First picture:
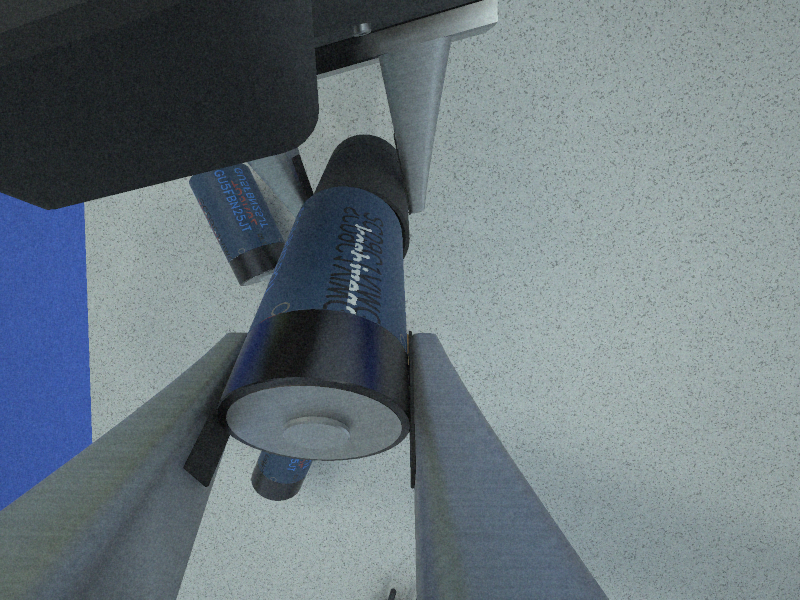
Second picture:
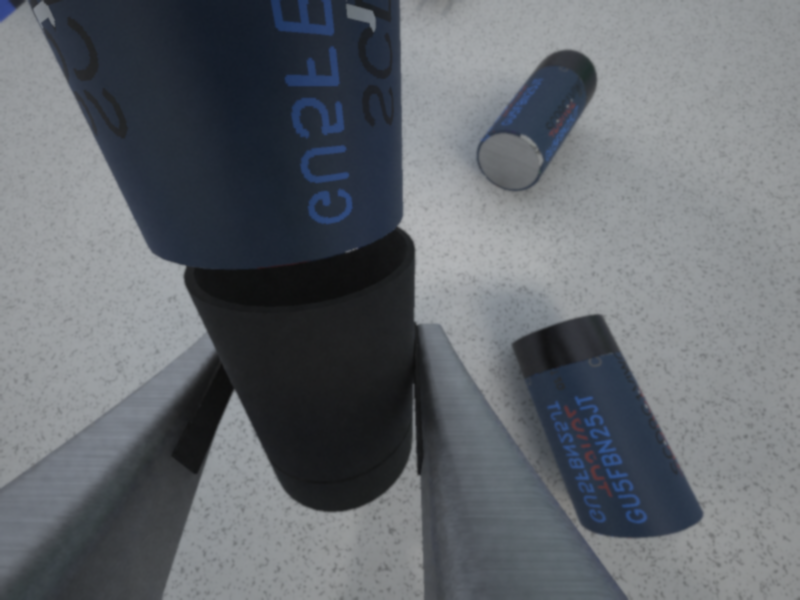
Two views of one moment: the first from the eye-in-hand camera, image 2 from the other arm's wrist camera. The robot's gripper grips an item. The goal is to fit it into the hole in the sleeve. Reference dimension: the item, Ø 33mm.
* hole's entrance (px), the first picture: (356, 239)
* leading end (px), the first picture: (349, 237)
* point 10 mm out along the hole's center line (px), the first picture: (353, 256)
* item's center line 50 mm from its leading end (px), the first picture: (326, 375)
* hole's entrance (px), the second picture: (307, 249)
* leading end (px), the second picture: (287, 219)
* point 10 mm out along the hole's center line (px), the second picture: (294, 187)
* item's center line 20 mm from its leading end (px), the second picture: (247, 35)
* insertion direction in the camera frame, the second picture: [0.02, 0.82, 0.57]
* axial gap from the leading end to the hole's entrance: 7 mm
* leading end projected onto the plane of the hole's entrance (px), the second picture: (297, 263)
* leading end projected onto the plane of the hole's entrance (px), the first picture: (351, 225)

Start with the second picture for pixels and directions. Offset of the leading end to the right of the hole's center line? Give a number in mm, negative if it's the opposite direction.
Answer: -2

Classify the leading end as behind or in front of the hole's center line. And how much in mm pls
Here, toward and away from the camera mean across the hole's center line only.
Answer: in front, 5 mm

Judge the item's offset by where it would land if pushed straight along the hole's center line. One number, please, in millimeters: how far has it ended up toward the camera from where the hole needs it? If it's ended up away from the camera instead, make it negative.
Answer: +5 mm

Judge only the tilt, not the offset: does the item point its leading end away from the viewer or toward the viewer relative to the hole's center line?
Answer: toward

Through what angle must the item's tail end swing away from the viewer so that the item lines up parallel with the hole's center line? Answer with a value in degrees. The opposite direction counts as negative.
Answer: -2

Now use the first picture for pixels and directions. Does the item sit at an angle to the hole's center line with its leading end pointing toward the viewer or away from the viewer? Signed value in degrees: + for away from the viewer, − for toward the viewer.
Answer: -2

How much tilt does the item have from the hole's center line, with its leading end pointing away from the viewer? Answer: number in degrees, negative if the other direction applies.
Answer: -2
